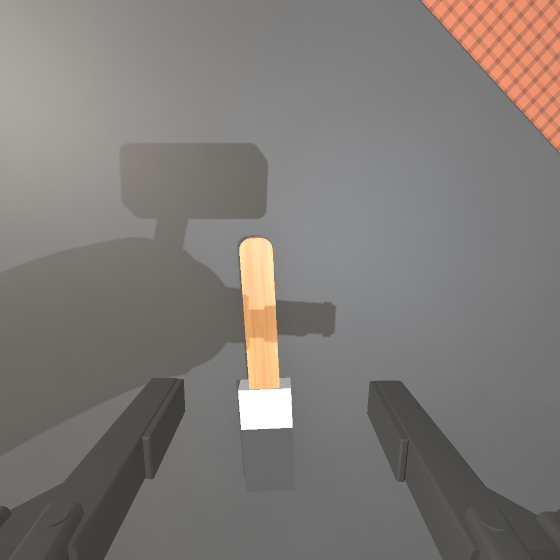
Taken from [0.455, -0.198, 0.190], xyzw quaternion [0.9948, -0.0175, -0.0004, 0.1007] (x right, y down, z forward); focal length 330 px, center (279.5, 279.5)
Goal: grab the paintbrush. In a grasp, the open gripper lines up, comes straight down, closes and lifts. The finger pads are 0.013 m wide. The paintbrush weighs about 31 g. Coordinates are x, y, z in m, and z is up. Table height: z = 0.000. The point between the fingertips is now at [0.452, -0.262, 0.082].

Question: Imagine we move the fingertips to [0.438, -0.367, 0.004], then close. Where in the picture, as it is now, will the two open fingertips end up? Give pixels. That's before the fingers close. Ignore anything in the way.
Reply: [210, 475] and [311, 476]

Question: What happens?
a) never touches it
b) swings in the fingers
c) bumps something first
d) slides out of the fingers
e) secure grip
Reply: e

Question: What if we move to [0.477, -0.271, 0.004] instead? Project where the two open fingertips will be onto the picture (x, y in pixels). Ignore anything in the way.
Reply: [264, 336] and [374, 337]

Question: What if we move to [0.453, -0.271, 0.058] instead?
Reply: [204, 381] and [355, 383]

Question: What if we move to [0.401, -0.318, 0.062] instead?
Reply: [96, 485] and [242, 487]

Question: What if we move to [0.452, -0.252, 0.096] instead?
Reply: [169, 390] and [380, 393]
